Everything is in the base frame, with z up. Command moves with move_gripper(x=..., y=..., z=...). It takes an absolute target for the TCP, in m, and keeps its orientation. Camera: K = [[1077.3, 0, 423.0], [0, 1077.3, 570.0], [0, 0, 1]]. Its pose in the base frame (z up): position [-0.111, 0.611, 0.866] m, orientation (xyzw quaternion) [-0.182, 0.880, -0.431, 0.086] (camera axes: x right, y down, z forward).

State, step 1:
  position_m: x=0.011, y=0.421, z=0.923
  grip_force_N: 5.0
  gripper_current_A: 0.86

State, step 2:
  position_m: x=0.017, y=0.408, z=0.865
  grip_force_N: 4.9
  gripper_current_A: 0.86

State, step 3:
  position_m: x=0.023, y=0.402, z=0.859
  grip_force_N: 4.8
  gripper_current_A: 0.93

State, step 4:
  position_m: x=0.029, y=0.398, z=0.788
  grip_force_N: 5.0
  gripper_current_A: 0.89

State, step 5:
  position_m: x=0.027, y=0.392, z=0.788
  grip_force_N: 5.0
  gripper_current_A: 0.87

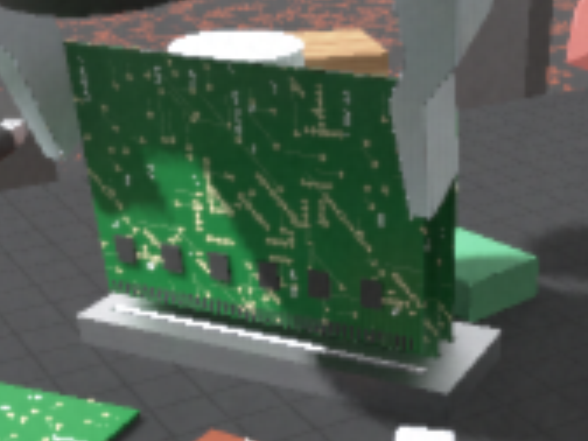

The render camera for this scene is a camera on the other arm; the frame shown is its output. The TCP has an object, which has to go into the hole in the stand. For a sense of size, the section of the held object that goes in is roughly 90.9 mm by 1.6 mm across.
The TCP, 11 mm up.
move_gripper(x=0.027, y=0.392, z=0.799)

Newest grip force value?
5.0 N
